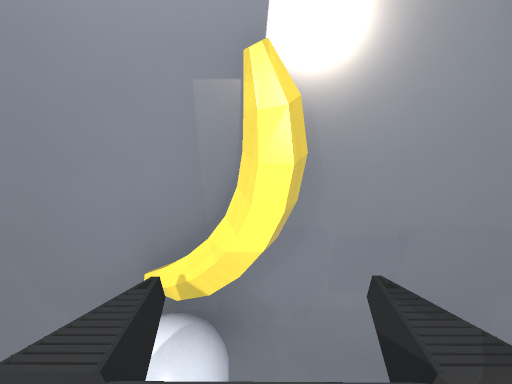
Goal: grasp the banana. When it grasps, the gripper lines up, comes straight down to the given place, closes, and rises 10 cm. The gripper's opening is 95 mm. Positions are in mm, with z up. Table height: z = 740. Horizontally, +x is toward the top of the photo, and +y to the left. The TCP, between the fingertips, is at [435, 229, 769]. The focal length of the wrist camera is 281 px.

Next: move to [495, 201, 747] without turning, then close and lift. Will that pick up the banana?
Yes

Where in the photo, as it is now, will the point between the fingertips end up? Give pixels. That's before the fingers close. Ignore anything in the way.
[332, 146]
